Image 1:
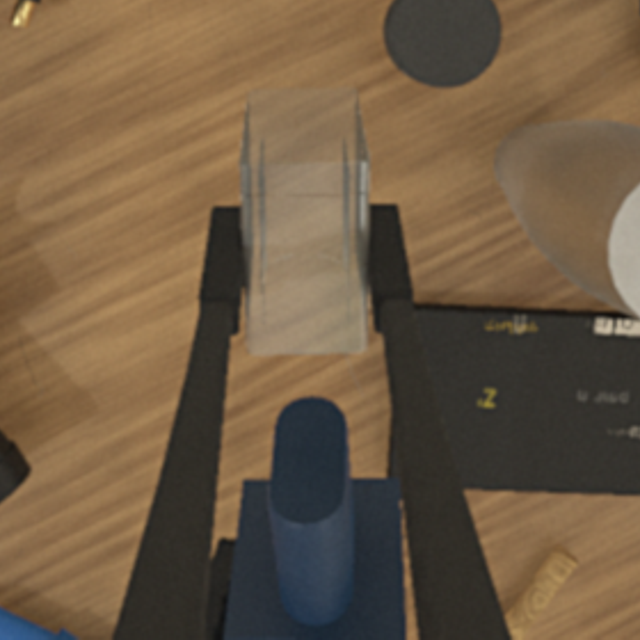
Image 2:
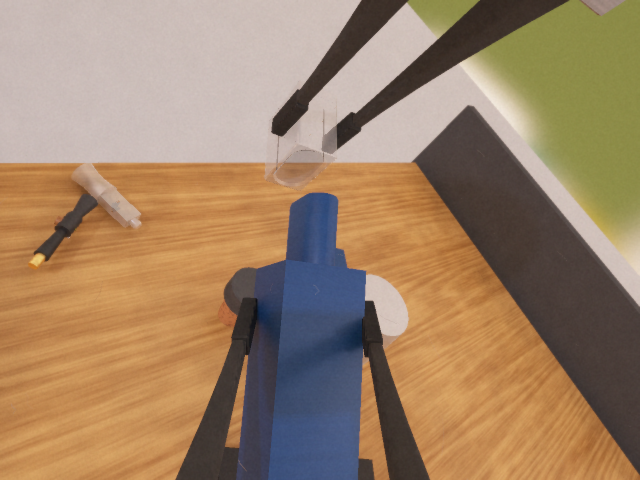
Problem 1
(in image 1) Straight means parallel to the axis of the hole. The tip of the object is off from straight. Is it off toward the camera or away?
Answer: toward
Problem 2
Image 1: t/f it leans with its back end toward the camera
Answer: false
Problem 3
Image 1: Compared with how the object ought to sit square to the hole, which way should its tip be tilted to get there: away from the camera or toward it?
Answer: Away from the camera
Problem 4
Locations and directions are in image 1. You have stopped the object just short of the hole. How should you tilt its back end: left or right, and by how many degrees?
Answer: Left, 3°
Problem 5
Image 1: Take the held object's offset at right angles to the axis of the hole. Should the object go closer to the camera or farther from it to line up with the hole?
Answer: Farther
